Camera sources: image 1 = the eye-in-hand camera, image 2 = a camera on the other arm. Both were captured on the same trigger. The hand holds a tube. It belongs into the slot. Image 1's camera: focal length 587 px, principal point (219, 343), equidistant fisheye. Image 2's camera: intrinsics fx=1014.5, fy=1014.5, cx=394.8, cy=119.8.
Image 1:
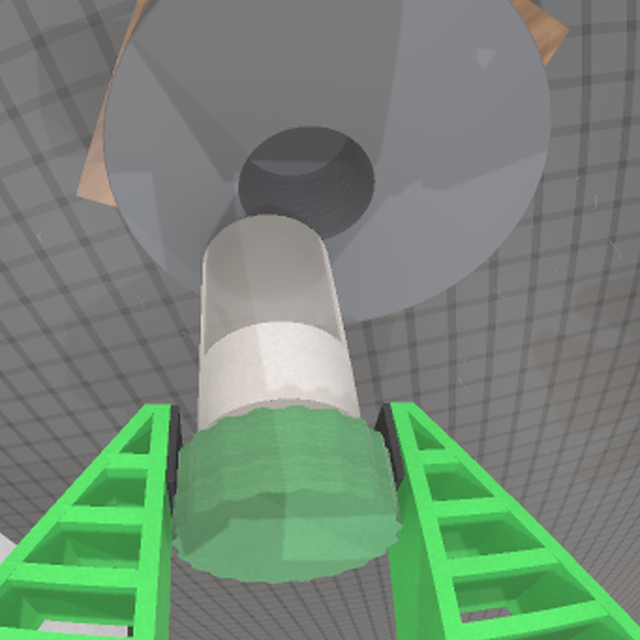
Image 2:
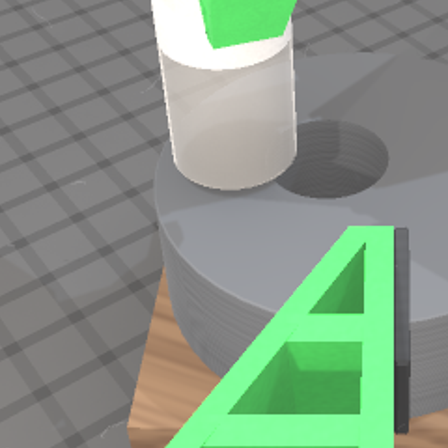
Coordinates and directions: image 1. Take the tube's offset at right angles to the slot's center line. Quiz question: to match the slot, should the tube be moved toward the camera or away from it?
Toward it
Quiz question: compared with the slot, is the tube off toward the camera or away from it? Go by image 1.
Away from it
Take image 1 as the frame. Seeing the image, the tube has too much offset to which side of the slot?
The left
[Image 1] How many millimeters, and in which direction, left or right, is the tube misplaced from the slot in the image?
12 mm, left
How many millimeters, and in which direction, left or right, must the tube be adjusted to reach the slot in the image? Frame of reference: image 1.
12 mm, right
